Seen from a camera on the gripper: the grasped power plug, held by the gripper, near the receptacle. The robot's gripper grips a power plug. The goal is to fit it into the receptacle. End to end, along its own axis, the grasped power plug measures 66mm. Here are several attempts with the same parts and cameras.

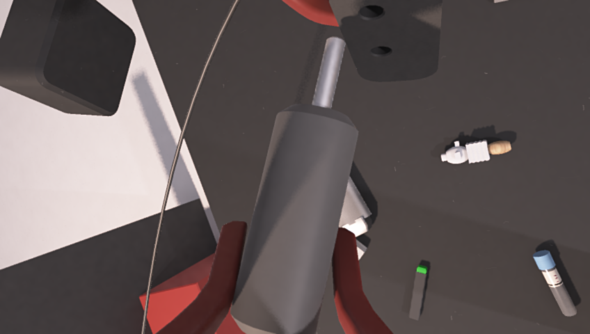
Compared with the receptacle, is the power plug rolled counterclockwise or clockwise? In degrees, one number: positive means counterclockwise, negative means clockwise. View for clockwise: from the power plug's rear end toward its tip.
-20
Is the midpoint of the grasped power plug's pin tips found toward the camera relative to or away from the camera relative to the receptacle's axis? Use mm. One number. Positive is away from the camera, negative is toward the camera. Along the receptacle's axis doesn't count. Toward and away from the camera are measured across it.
1.8
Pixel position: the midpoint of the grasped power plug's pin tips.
(332, 56)
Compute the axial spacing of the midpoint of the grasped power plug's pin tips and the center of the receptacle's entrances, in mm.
5.0

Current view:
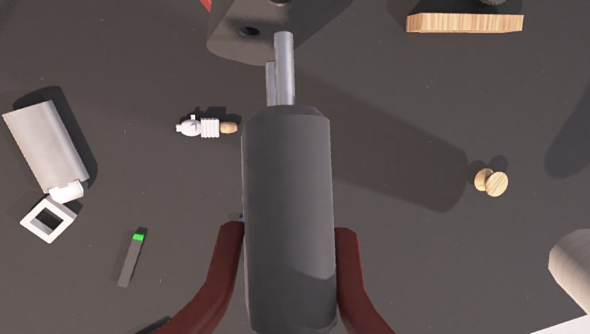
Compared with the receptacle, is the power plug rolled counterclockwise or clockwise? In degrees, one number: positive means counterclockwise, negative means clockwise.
17
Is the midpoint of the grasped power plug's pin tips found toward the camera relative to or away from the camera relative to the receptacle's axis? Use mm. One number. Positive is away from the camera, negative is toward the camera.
1.3
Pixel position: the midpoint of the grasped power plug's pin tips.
(277, 49)
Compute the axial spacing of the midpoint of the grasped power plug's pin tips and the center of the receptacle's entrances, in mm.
7.3

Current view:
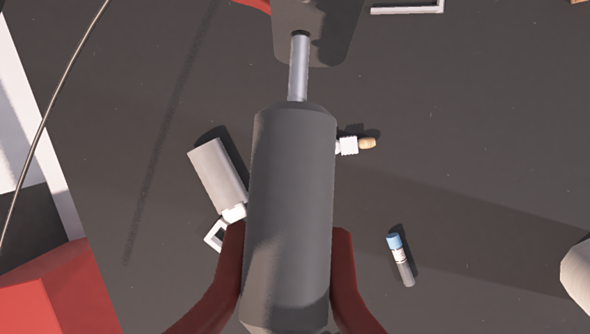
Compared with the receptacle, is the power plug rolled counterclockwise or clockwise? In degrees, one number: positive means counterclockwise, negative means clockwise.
0
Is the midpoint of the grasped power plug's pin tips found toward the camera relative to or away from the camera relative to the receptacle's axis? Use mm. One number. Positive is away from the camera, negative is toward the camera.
0.0
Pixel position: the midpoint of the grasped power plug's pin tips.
(299, 55)
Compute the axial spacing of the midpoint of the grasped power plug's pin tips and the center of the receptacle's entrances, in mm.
10.9

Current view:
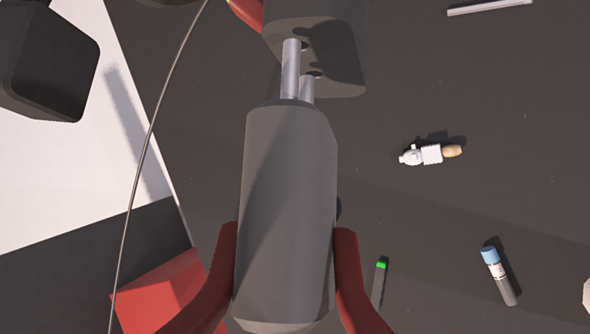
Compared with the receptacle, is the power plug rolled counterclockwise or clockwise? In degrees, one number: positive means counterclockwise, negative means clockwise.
-2
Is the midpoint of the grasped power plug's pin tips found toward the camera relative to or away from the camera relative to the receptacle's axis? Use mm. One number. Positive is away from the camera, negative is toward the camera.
-8.3
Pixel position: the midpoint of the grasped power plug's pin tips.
(300, 60)
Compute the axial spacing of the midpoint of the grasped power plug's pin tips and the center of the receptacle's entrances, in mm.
3.6

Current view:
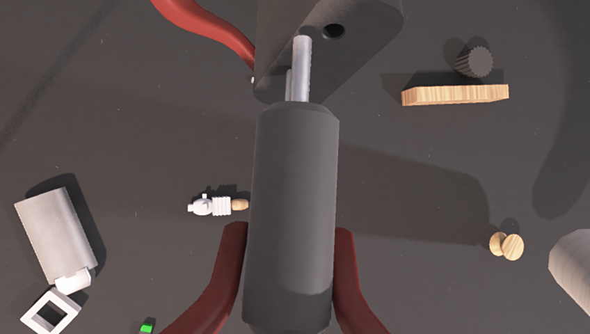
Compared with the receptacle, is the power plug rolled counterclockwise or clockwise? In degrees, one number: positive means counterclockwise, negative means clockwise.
20
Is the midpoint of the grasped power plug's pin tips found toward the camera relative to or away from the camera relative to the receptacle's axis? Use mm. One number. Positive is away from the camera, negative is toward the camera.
-2.4
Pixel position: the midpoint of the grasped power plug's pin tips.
(298, 55)
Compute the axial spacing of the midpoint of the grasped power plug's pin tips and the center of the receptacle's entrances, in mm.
2.4

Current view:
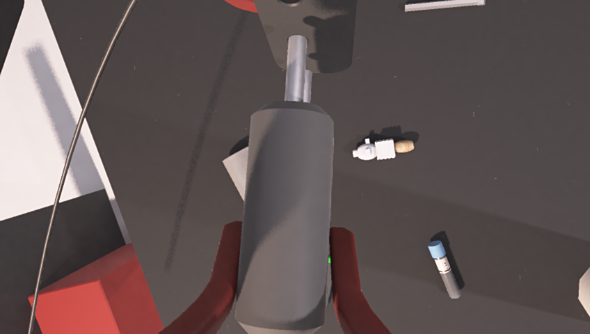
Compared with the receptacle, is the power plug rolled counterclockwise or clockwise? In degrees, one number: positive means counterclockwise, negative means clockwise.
0
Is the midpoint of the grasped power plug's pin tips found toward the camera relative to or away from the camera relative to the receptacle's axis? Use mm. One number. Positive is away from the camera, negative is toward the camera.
6.7
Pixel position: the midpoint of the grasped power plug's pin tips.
(301, 55)
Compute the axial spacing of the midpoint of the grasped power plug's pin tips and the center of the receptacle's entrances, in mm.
5.5

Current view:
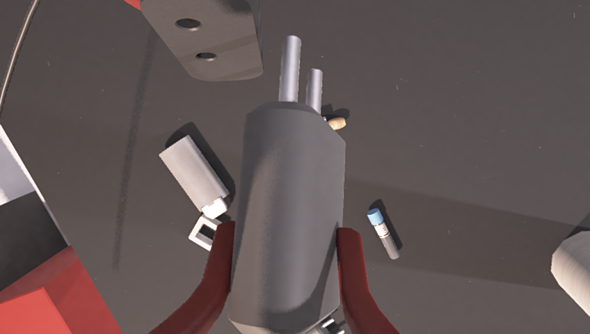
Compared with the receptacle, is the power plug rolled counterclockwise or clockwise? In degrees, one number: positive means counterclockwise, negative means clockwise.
21
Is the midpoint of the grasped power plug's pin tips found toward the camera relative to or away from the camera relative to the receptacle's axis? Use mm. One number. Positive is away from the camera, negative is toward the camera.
0.6
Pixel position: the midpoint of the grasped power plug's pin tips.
(304, 56)
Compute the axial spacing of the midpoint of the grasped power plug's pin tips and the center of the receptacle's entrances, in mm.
4.1

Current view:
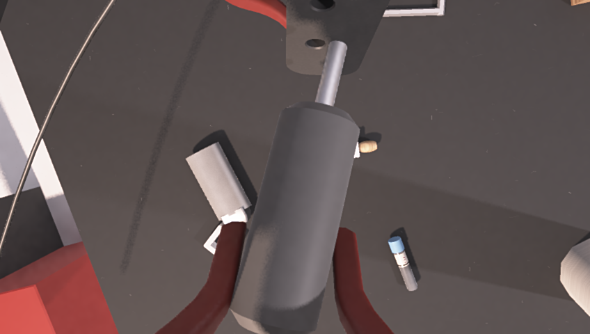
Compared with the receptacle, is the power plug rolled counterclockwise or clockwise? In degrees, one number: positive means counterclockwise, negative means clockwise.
1
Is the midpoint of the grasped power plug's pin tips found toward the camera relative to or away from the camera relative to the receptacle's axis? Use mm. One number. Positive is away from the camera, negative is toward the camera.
4.6
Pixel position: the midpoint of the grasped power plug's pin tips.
(333, 62)
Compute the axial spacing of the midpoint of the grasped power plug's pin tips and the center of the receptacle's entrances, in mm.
7.4
